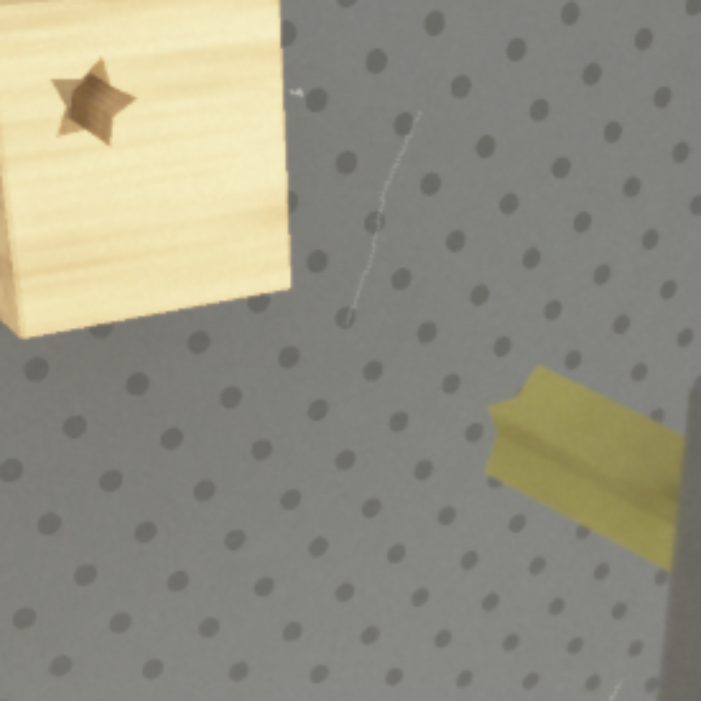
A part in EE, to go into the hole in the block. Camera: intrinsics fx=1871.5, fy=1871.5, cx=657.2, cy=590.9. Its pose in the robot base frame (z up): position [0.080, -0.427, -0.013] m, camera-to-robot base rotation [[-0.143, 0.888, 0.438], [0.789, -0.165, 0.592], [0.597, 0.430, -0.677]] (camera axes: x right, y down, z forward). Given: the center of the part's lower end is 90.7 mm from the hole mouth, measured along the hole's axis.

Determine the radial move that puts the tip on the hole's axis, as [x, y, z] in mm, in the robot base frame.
[-3.1, 0.5, 0.0]
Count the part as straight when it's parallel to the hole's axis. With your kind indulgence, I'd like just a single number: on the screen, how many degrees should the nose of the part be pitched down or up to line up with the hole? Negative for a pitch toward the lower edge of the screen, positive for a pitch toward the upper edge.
-5°
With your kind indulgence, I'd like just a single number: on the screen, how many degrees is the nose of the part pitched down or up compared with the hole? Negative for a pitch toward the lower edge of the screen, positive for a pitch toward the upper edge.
+5°
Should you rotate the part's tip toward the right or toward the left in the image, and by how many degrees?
Toward the right, 14°
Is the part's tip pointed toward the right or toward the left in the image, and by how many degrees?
Toward the left, 14°
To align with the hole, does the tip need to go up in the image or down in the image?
Up
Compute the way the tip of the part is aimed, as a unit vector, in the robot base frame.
[-0.05, -0.25, -0.97]
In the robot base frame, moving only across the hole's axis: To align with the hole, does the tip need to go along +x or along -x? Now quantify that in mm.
-x, 3.1 mm
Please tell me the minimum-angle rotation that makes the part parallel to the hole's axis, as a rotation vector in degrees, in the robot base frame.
[14, -3, 0]
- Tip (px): [521, 423]
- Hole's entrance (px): [91, 103]
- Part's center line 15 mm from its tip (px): [662, 495]
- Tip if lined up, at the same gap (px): [530, 387]
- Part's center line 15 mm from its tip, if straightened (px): [628, 496]
